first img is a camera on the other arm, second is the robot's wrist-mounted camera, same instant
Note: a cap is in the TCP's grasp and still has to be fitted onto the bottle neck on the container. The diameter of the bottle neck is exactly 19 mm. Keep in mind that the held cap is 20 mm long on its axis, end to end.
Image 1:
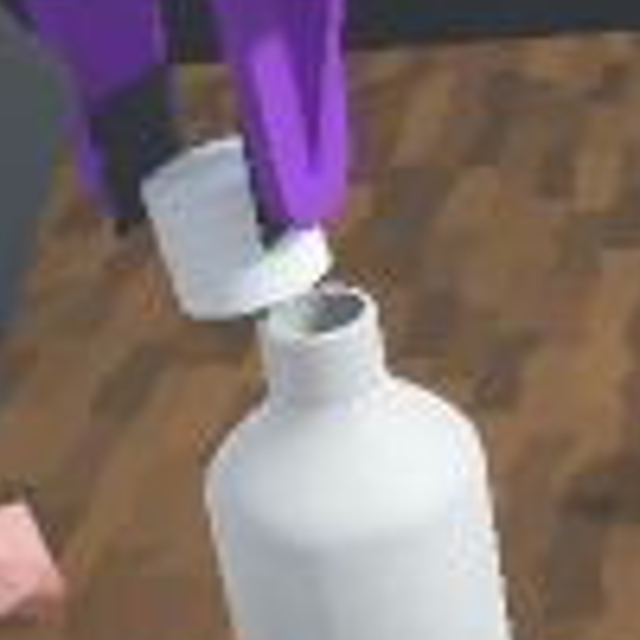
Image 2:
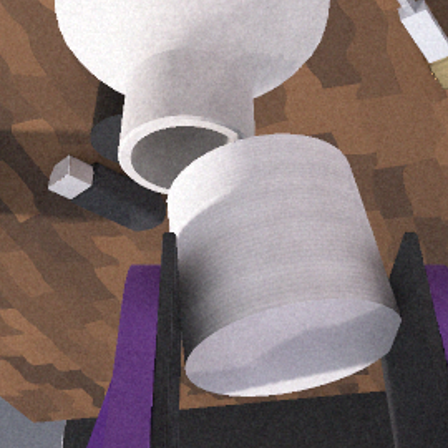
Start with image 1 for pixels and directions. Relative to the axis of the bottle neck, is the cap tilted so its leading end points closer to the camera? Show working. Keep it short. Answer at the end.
If it were straight, the cap would be seen about 65° from end-on
It's seen about 70° from end-on
Its back end leans 70 - 65 = 5° farther from the camera, so its leading end points closer to the camera
Answer: Yes
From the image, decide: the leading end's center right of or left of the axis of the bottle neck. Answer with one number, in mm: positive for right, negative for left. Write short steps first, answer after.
Leading end at (256, 282), bottle neck at (315, 312)
Gap along the axis ≈ 4.6 mm
Pushed straight on, it lands at (261, 308)
Its miss has a component of 52.4 px left
Scale that way ≈ 6.3 px/mm
Offset = 52.4 / 6.3 = 8.3 mm
Answer: -8.3
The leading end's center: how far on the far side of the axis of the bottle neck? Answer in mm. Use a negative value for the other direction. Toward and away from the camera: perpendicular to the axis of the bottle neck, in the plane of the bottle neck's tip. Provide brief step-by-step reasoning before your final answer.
Image 1: leading end at (256, 282), bottle neck at (315, 312)
Image 2: leading end at (259, 189), bottle neck at (187, 160)
Let g be the gap along the axis, d the offset away from image 1's camera, and s the offset to the right in image 1
s ≈ -8.3 mm
In image 1 it looks 6.3 mm out along the axis: 0.9 g + 0.44 d + 0.01 s = 6.3
In image 2 it looks 9.7 mm across the axis (right is positive): 0.58 d - 0.82 s = 9.7
Solving: g = 4.7 mm, d = 5.0 mm
Answer: +5.0
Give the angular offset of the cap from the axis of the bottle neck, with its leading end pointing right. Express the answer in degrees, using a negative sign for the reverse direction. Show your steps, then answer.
Leading end at (256, 282)
20 mm back along its center line: (217, 167)
If it were straight, that would be at (233, 167)
The difference has a component of 16.6 px left
At about 6.49 px/mm, that's 16.6 / 6.49 = 2.6 mm
Its back end leans asin(2.6 / 20) = 7° that way, so its leading end points right
Answer: +7
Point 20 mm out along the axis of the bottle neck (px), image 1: (294, 197)
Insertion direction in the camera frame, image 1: [0.14, 0.88, 0.45]
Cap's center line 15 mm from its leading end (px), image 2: (284, 302)
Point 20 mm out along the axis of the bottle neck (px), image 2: (181, 308)
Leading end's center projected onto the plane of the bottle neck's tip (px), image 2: (257, 159)
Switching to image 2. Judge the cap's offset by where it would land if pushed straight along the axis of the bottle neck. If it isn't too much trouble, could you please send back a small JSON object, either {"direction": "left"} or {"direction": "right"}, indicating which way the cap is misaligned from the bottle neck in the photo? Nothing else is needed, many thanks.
{"direction": "right"}
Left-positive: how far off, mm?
-9.7 mm
